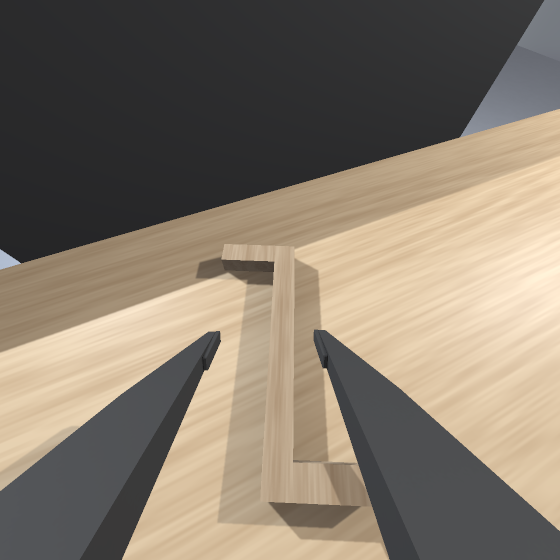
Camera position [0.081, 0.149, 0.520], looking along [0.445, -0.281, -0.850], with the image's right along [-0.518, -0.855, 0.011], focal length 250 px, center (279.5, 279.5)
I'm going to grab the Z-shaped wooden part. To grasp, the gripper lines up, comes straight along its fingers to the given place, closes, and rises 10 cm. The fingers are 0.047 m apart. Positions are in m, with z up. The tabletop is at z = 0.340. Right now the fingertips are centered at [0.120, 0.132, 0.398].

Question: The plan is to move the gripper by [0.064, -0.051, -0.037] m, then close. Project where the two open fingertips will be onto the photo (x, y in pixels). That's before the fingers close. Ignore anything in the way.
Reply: [255, 253] and [313, 252]

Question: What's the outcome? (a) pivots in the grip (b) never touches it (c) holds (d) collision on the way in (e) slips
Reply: b
